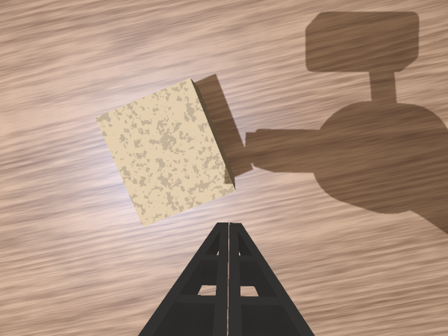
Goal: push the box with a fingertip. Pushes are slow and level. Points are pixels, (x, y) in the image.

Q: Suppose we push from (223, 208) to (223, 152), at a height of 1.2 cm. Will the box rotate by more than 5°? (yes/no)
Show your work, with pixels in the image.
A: In the image, it goes mostly up.
The center of mass is at (173, 151). Projected to the push's height, it's at (177, 149).
The push's line passes right of the center of mass.
Pushing up, right of the center of mass, turns it counterclockwise.
Answer: yes
